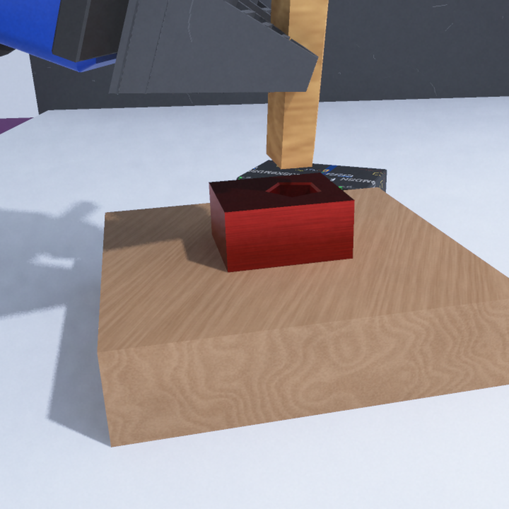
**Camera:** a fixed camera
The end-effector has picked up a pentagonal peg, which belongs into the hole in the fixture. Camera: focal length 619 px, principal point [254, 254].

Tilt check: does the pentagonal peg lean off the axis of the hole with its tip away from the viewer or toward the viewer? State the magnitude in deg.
Away, 19°
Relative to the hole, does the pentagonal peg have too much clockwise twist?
Yes.
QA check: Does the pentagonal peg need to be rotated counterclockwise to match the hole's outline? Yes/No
Yes
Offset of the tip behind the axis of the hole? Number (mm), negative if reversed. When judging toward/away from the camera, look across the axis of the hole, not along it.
+1
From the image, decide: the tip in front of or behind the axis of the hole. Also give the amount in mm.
Behind, 1 mm
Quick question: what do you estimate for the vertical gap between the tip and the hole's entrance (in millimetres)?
11 mm
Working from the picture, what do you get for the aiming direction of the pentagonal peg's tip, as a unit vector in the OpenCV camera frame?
[-0.02, 0.75, 0.66]
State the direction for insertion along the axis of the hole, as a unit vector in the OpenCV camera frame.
[0.03, 0.93, 0.38]
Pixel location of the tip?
[291, 156]
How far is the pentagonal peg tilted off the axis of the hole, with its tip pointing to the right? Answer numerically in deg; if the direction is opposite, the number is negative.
-4
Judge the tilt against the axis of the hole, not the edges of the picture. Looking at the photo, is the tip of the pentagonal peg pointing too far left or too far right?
It's pointing too far left.
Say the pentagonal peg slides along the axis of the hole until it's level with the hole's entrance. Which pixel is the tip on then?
[292, 188]
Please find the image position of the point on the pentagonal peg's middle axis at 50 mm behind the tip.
[302, 1]
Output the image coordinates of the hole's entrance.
[293, 188]
